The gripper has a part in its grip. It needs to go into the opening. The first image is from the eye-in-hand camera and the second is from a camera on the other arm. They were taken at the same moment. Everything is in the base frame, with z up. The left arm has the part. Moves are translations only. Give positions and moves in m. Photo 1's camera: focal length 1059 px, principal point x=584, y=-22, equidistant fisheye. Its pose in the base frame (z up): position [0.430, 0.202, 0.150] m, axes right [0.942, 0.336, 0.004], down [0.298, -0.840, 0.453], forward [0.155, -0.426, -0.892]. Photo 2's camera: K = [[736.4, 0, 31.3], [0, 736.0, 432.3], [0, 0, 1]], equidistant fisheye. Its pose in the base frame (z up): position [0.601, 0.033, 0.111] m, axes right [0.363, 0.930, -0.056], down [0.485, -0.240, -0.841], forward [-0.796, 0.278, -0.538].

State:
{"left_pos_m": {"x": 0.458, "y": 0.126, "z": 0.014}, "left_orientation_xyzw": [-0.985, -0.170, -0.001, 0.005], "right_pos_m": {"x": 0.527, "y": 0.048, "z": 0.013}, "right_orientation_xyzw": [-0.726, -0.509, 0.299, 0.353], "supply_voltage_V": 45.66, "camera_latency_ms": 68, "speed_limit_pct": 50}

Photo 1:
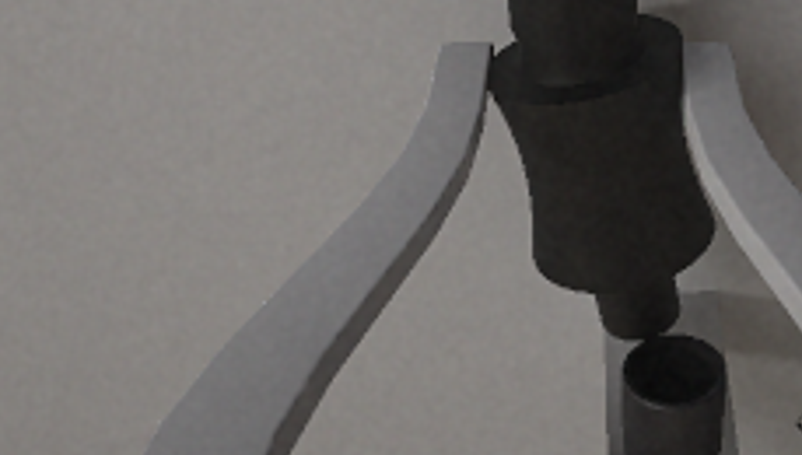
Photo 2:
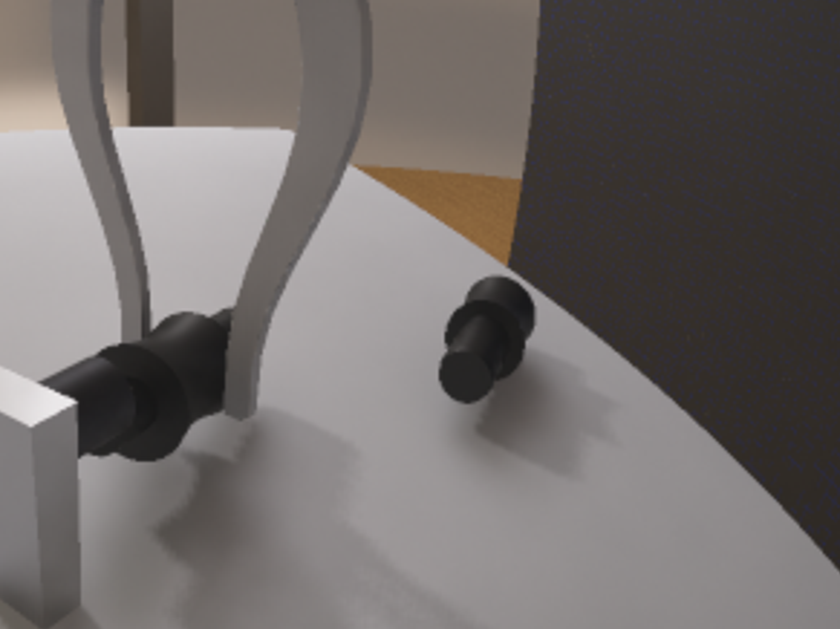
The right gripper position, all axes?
{"x": 0.527, "y": 0.048, "z": 0.013}

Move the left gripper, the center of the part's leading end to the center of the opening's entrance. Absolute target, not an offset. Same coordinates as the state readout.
{"x": 0.463, "y": 0.126, "z": 0.025}
